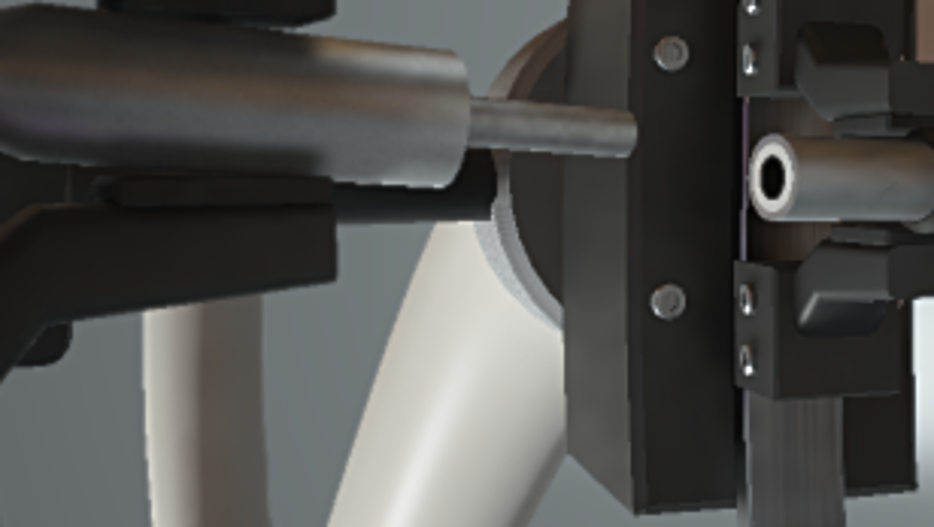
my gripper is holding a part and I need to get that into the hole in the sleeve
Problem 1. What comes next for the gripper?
Move the part 3.5 mm down in the image and 5.2 mm away from the camera. Then slide it straight in.
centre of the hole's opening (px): [772, 177]
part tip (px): [630, 134]
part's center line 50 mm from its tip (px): [57, 83]
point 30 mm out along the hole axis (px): [497, 171]
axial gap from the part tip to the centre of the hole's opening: 19.5 mm
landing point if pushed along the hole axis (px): [805, 141]
